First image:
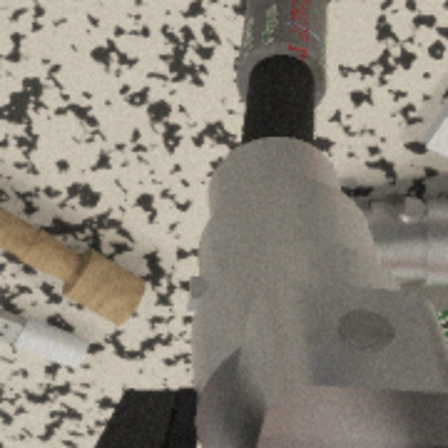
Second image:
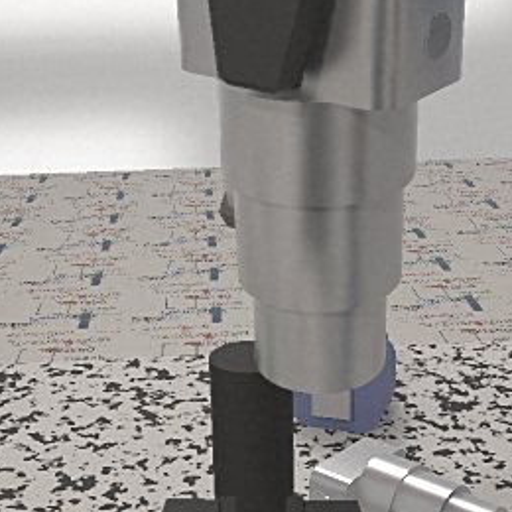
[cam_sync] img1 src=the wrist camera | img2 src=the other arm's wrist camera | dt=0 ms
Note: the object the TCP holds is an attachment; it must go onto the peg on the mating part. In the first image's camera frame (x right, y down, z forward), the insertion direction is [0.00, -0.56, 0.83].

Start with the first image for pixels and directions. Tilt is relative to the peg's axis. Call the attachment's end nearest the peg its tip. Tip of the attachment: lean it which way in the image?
Right

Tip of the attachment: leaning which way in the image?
Left

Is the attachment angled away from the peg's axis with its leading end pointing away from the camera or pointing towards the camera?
away

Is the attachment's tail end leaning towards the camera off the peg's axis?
yes

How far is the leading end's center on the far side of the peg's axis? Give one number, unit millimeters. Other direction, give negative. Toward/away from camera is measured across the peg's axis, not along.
-14.7

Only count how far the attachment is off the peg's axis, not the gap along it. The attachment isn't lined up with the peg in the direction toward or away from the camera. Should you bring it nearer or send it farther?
Farther
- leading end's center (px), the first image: (273, 192)
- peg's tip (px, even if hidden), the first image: (270, 247)
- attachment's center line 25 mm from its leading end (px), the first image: (291, 280)
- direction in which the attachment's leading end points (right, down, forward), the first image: [-0.15, -0.50, 0.85]
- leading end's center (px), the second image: (320, 358)
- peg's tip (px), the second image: (250, 355)
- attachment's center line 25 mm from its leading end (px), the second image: (318, 232)
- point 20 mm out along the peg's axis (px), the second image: (247, 253)
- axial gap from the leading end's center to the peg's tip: 2.4 mm
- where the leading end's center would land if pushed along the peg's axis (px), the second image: (320, 370)
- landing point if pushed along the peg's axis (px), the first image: (274, 184)

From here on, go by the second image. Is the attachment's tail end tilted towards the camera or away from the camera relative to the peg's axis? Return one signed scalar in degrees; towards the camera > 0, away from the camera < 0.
+9

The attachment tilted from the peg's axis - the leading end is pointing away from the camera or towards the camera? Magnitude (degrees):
9° away

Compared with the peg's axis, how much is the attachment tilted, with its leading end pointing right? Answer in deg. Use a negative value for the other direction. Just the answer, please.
0
